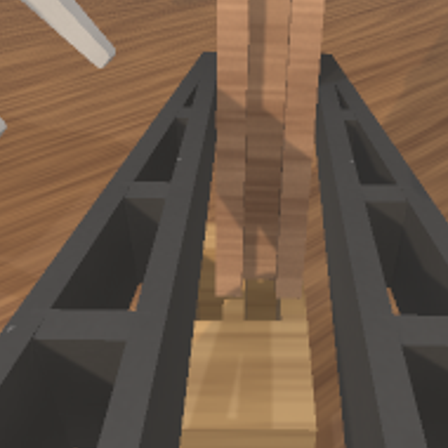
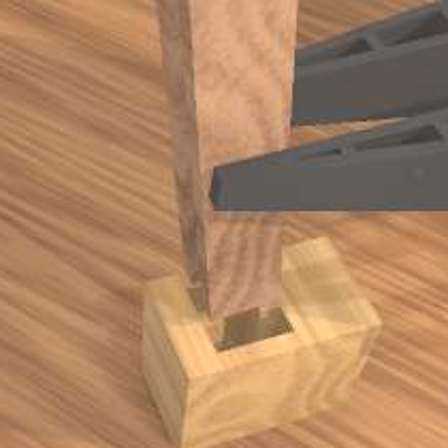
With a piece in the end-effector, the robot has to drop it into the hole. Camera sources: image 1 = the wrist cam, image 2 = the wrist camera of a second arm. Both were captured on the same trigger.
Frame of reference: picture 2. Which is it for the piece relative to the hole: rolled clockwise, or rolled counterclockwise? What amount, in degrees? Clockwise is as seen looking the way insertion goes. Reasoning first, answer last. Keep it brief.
Across its tip, its midline runs from (199, 295) to (263, 273)
Matched to the hole, that would run from (199, 296) to (263, 273)
So it's rolled about 1° clockwise
So: clockwise, 1 deg
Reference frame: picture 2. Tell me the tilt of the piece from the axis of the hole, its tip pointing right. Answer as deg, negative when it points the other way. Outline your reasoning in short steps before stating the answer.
Tip at (231, 284)
50 mm back along its center line: (227, 127)
If it were straight, that would be at (260, 123)
The difference has a component of 31.9 px left
At about 5.01 px/mm, that's 31.9 / 5.01 = 6.4 mm
Its tail end leans asin(6.4 / 50) = 7° that way, so its tip points right
So: 7
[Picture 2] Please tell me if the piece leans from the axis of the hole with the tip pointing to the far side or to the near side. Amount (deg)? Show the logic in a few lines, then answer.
Tip at (231, 284)
50 mm back along its center line: (227, 127)
If it were straight, that would be at (260, 123)
The difference has a component of 8.5 px to the near side
At about 3.26 px/mm, that's 8.5 / 3.26 = 2.6 mm
Its tail end leans asin(2.6 / 50) = 3° that way, so its tip points to the far side
So: far side, 3 deg
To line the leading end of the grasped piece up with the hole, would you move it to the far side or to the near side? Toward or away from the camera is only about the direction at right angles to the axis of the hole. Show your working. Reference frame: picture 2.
Picture 2: tip at (231, 284), hole at (239, 310)
Picture 1: tip at (259, 270), hole at (235, 281)
Let g be the gap along the axis, d the offset away from picture 2's camera, and s the offset to the right in picture 2
s ≈ -3.2 mm
In picture 2 it looks 5.9 mm out along the axis: 0.63 g + 0.78 d + 0.01 s = 5.9
In picture 1 it looks 2.4 mm out along the axis: 0.66 g - 0.43 d - 0.62 s = 2.4
Solving: g = 3.7 mm, d = 4.6 mm
So: near side
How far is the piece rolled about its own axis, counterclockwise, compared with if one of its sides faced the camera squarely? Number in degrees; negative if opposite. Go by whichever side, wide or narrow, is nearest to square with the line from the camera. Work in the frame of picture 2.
21
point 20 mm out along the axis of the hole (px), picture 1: (233, 217)
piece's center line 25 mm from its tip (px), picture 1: (262, 176)
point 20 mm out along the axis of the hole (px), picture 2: (250, 256)
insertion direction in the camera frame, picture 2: [-0.06, 0.55, 0.83]
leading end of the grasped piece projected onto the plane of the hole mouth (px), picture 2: (229, 294)
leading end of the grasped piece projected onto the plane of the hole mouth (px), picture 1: (258, 281)
